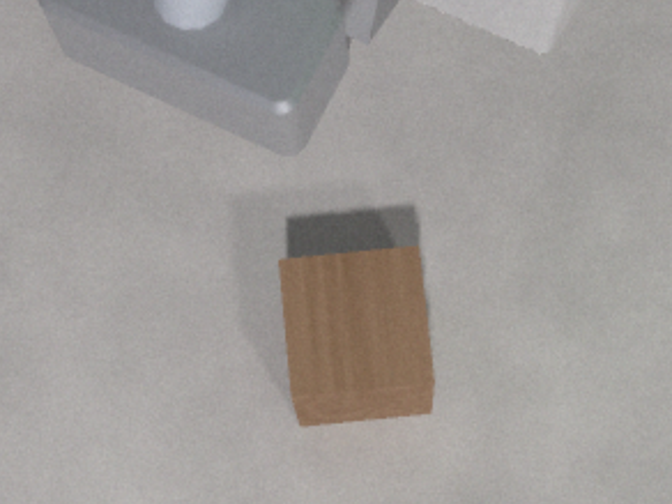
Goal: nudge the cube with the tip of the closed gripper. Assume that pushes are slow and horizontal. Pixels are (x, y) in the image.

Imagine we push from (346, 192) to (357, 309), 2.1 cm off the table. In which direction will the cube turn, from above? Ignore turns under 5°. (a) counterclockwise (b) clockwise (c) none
c
